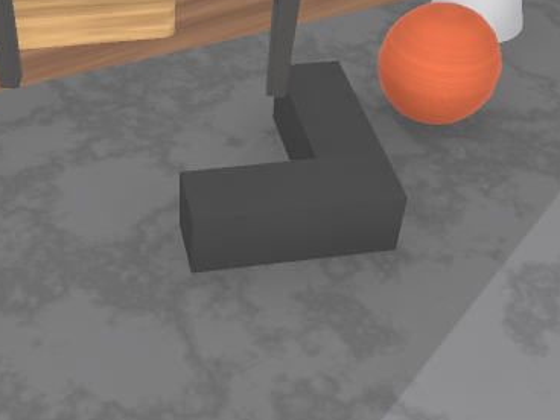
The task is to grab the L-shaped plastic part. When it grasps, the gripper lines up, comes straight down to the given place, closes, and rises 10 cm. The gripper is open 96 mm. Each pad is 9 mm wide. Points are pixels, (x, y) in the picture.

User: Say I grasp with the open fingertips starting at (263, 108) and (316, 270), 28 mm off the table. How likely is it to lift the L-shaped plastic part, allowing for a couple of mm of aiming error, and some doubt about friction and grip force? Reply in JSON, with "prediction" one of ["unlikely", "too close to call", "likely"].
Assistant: {"prediction": "too close to call"}
